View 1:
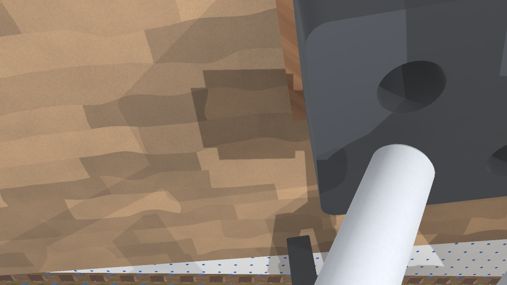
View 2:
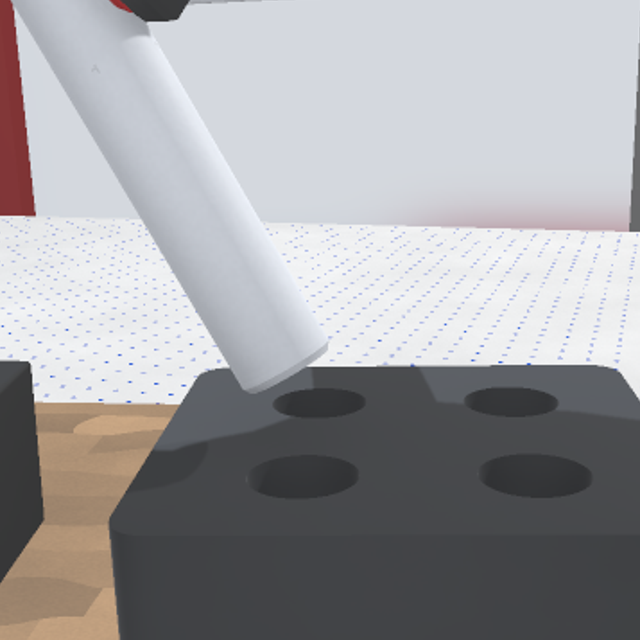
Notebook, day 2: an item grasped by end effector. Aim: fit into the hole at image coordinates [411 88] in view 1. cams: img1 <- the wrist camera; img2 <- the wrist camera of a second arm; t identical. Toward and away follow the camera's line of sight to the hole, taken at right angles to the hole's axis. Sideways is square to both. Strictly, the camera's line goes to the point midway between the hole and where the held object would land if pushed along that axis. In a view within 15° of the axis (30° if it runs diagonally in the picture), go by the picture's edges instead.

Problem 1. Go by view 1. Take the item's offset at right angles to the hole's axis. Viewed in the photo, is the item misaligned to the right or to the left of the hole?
Left
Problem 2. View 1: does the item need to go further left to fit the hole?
no
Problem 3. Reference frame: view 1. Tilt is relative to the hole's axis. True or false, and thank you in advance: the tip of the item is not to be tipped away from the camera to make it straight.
True
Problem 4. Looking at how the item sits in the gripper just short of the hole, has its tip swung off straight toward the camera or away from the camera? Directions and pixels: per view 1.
Its tip has swung 15° away from the camera.
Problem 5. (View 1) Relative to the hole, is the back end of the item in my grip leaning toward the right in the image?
No
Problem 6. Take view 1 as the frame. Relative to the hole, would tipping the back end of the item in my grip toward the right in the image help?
Yes
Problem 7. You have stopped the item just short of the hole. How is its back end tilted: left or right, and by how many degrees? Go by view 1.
Left, 25°
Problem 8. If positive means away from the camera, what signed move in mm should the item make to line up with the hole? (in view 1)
-11.8 mm
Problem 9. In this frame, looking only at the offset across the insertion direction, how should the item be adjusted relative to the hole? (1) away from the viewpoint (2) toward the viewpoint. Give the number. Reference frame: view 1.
2
